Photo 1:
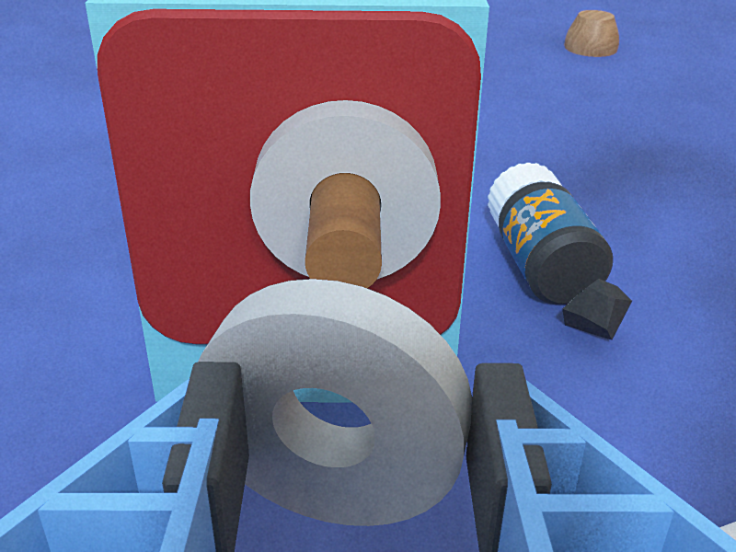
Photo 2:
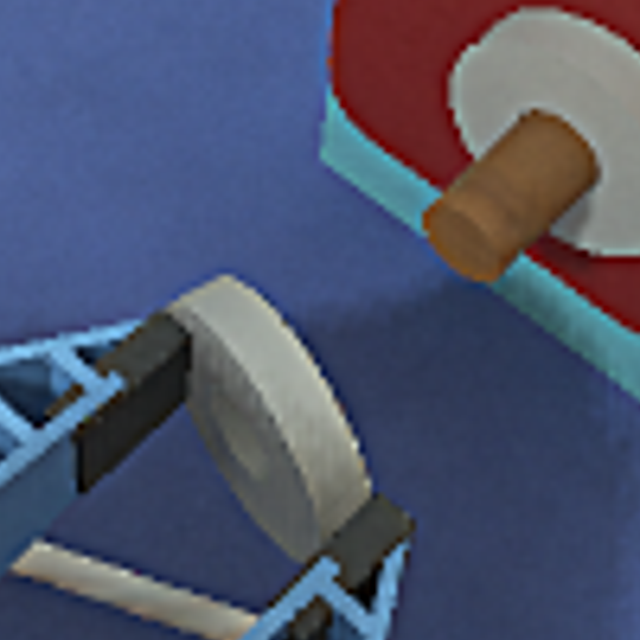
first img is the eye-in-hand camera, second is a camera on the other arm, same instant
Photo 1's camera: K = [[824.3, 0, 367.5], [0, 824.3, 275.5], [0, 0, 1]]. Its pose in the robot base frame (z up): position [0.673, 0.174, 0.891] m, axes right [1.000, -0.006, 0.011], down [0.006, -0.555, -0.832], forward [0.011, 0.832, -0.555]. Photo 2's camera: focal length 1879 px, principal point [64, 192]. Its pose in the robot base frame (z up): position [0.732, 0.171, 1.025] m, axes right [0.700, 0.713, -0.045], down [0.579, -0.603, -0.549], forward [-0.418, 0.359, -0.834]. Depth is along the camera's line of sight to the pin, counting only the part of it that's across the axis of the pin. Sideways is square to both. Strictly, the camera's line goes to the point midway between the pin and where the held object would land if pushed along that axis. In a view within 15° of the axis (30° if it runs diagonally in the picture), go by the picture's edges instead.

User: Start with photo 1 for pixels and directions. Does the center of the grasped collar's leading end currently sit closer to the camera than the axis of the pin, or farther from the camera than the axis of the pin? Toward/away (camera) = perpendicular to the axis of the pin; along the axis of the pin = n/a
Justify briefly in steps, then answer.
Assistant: Photo 1: leading end at [339, 389], pin at [343, 263]
Photo 2: leading end at [290, 405], pin at [460, 244]
Let g be the gap along the axis, d the offset away from photo 1's camera, and s the offset to the right in photo 1
s ≈ 0.1 mm
In photo 1 it looks 17.0 mm out along the axis: 0.54 g + 0.84 d = 17.0
In photo 2 it looks 28.7 mm out along the axis: 0.88 g + 0.47 d - 0.12 s = 28.7
Solving: g = 33.2 mm, d = -1.1 mm
Answer: closer
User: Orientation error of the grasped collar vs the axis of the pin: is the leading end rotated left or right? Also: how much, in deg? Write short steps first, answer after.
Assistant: Leading end at [339, 389]
10 mm back along its center line: [317, 442]
If it were straight, that would be at [337, 443]
The difference has a component of 20.3 px left
At about 8.02 px/mm, that's 20.3 / 8.02 = 2.5 mm
Its back end leans asin(2.5 / 10) = 14° that way, so its leading end points right
Answer: right, 14 degrees
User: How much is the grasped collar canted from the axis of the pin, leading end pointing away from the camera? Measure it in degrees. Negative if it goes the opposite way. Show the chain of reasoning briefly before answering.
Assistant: Leading end at [339, 389]
10 mm back along its center line: [317, 442]
If it were straight, that would be at [337, 443]
The difference has a component of 1.3 px farther from the camera
At about 5.76 px/mm, that's 1.3 / 5.76 = 0.2 mm
Its back end leans asin(0.2 / 10) = 1° that way, so its leading end points closer to the camera
Answer: -1
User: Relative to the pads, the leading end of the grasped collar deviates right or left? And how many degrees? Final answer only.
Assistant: right, 15 degrees
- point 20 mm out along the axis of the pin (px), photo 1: [340, 336]
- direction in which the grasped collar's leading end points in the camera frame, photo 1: [0.25, -0.55, 0.80]
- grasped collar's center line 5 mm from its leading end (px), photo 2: [255, 424]
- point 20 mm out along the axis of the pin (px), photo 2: [360, 340]
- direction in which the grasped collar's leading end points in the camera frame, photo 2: [0.87, -0.44, 0.23]
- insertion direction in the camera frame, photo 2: [0.71, -0.60, 0.36]
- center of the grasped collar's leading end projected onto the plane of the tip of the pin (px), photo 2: [462, 239]
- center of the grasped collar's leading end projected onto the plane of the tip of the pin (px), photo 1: [343, 256]
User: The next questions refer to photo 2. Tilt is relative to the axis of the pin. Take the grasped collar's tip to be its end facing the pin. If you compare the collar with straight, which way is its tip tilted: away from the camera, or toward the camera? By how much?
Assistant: Toward the camera, 5 degrees
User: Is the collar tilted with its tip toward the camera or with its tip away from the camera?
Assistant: It's tilted 5° with its tip toward the camera.
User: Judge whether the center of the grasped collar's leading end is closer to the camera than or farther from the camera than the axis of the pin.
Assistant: closer
